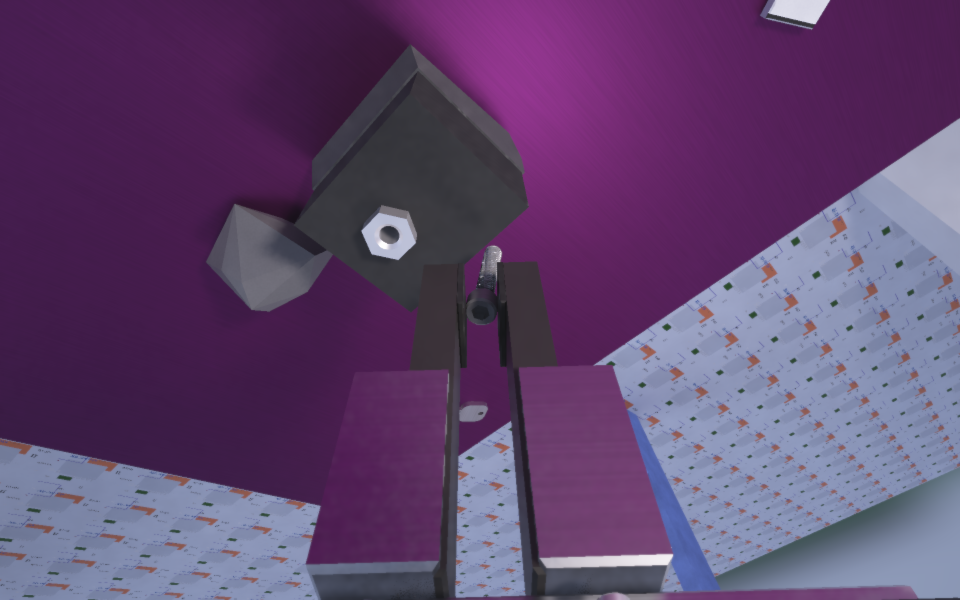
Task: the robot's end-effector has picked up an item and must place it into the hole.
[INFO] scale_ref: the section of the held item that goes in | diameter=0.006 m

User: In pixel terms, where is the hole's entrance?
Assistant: (388, 237)

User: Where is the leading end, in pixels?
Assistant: (493, 252)

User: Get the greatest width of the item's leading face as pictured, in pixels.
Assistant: 17 px

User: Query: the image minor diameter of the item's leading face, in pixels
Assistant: 15 px

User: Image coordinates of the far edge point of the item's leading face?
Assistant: (492, 260)

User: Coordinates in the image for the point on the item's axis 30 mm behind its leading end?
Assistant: (483, 299)

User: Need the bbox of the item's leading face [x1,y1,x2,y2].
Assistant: [484, 245, 501, 260]

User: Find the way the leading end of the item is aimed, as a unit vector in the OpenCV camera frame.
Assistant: [0.12, -0.53, 0.84]

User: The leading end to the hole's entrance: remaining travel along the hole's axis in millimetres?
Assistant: 4.2 mm

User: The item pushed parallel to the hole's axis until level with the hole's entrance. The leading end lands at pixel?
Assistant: (492, 246)

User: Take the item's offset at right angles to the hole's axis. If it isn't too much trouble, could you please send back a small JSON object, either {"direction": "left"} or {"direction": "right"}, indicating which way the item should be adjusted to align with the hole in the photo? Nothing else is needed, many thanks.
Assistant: {"direction": "left"}

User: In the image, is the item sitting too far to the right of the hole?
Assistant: Yes

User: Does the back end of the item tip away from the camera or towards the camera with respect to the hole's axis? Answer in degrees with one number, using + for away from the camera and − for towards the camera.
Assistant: -1

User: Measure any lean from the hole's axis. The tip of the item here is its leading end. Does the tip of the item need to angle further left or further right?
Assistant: Further left

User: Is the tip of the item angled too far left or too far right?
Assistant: Too far right
